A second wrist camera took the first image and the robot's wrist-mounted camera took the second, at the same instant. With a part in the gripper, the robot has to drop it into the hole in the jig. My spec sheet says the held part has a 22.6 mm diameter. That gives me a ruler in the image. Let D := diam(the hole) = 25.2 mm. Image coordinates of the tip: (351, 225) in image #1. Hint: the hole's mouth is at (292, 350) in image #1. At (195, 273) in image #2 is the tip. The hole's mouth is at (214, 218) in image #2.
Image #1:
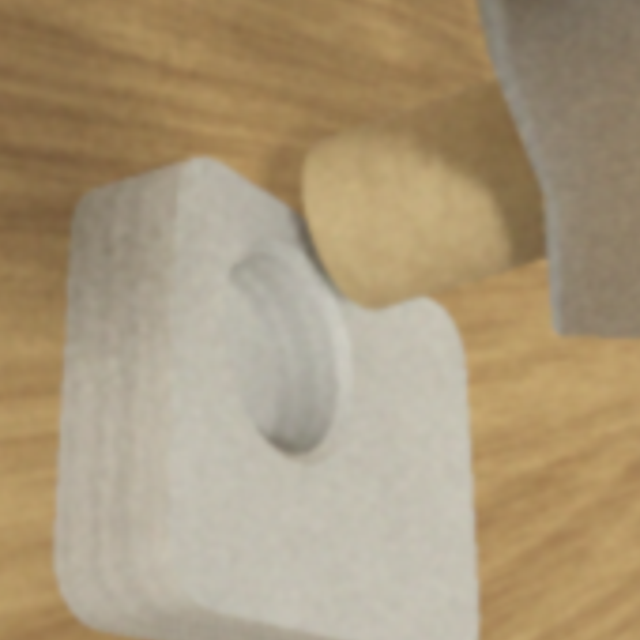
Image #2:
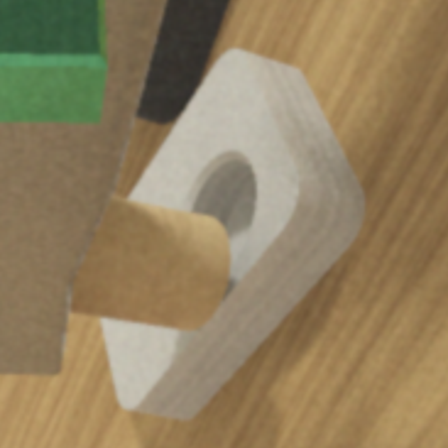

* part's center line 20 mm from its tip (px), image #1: (494, 177)
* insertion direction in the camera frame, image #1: [-0.91, 0.22, 0.35]
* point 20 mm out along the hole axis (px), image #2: (128, 194)
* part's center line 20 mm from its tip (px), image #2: (104, 257)
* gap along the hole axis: 7 mm
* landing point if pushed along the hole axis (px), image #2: (226, 281)
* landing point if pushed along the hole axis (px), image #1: (303, 238)
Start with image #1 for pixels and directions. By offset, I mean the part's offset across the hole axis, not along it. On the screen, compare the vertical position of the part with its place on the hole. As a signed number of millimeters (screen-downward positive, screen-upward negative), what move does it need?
+13 mm
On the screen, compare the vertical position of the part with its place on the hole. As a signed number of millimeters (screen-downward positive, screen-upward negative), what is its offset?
-13 mm
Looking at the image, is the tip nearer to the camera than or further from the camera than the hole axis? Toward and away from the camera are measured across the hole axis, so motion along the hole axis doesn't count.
further
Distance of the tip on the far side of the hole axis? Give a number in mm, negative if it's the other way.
9
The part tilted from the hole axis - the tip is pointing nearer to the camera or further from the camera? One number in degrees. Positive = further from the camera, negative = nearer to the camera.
-2
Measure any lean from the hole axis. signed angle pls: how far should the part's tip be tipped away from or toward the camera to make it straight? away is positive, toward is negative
+2°
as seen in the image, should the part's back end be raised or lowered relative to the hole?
it should be lowered.
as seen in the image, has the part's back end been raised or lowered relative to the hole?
it's been raised.
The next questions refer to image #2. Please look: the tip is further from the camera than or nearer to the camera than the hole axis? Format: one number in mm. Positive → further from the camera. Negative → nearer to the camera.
-11
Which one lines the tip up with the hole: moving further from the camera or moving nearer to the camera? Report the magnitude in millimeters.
further, 11 mm
